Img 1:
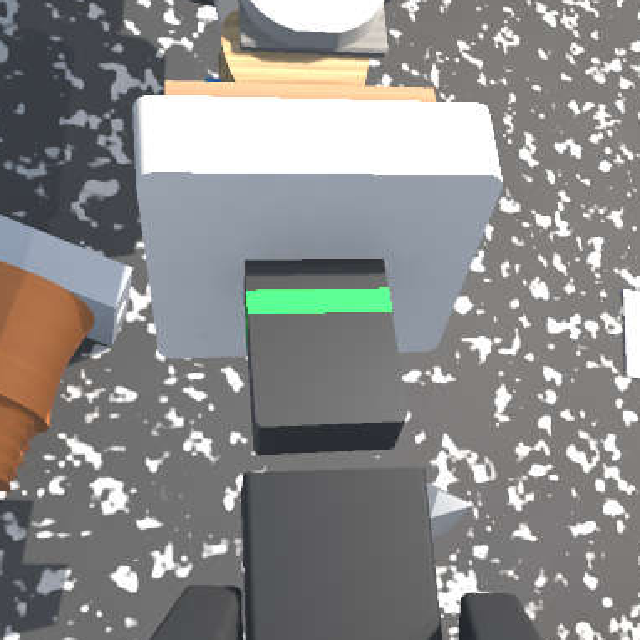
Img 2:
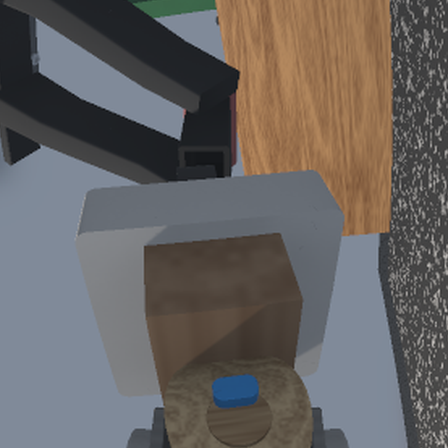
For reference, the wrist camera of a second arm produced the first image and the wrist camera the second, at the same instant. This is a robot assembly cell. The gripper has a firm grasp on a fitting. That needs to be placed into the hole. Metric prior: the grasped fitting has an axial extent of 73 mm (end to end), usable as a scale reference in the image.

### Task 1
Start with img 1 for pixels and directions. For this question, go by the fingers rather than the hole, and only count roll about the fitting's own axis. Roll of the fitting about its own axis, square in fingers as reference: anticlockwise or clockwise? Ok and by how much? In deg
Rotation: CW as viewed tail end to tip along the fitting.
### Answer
0°
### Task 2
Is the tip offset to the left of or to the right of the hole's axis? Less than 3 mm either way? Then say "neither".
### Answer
neither
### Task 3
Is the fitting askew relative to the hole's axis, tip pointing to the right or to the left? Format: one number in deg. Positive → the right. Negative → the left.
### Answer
2
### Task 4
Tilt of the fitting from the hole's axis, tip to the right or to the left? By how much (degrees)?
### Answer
right, 2°
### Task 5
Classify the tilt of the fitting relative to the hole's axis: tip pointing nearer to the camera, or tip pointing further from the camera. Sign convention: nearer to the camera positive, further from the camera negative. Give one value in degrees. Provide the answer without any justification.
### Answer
9
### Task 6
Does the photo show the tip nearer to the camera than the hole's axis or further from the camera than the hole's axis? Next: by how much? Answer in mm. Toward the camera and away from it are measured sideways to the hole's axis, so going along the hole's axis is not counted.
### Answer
nearer, 1.8 mm
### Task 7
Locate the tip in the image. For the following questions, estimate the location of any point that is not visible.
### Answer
(329, 438)
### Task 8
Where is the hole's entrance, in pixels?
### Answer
(330, 481)
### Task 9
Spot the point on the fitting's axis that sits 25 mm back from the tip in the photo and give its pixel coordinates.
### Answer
(312, 279)
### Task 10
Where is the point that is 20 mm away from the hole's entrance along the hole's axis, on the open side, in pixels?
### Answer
(320, 337)
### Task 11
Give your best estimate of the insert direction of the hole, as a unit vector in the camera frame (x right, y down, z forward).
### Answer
[0.07, 0.95, -0.31]
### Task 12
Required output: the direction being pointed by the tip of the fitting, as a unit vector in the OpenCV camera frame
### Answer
[0.11, 0.89, -0.45]
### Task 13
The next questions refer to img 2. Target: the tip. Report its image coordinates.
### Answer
(196, 198)
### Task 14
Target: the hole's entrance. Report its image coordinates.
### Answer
(205, 185)
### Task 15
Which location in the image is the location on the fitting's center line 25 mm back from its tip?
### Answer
(208, 273)
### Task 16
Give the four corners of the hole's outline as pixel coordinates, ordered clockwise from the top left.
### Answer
(184, 151), (223, 150), (225, 217), (189, 217)
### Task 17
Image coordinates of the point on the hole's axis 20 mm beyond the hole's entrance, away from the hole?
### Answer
(200, 241)
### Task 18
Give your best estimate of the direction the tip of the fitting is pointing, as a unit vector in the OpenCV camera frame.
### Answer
[-0.15, -0.53, 0.83]
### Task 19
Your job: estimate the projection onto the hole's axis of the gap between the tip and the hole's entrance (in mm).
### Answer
5.2 mm
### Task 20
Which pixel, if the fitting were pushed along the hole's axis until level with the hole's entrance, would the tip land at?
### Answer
(198, 185)
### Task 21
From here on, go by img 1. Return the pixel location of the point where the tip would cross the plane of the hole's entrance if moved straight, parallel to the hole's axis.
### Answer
(332, 477)
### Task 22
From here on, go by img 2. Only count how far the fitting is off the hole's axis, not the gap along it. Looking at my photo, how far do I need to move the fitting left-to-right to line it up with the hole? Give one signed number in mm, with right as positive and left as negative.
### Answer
+1.8 mm
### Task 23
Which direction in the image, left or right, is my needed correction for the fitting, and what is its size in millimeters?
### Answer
Right, 1.8 mm
